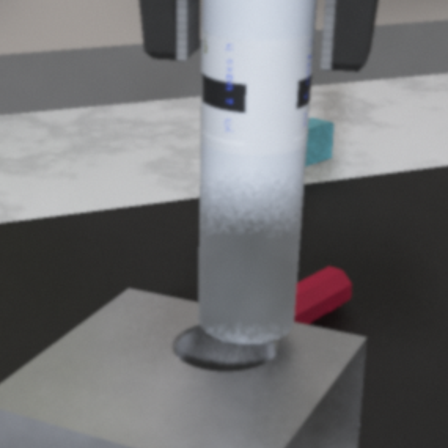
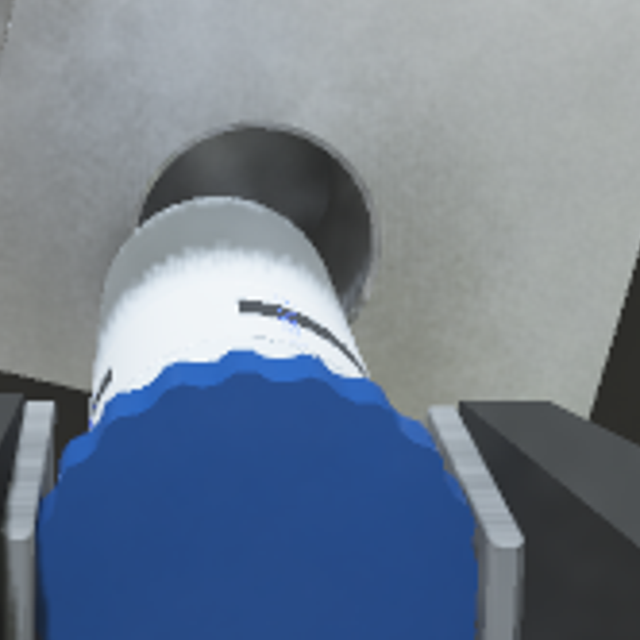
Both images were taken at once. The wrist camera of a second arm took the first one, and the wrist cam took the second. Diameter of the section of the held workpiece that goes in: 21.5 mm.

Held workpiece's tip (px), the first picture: (245, 323)
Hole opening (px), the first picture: (225, 345)
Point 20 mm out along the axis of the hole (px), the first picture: (225, 262)
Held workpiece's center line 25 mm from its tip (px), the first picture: (250, 220)
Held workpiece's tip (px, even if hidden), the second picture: (217, 309)
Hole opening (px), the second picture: (255, 246)
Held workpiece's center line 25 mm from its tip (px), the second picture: (225, 367)
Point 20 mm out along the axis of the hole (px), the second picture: (271, 292)
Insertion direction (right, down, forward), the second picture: [-0.02, -0.22, 0.97]
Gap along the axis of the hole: 3 mm
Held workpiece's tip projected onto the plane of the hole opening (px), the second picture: (215, 302)
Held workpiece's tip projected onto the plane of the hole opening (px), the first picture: (245, 336)

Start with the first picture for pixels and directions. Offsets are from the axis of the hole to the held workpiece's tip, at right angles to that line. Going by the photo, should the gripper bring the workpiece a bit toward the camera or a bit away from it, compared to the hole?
A bit toward the camera, 5 mm.

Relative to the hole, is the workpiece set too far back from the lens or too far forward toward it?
Too far back from the lens, 5 mm.

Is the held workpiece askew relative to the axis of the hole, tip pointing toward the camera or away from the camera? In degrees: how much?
2.0° away

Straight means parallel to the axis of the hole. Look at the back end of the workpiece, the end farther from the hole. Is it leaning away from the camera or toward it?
Toward it

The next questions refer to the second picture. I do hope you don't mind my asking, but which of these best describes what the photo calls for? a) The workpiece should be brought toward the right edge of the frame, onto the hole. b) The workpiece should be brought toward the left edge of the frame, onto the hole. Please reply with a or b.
a

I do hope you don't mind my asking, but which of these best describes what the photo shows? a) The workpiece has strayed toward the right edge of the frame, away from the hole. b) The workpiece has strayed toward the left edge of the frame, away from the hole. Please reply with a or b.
b
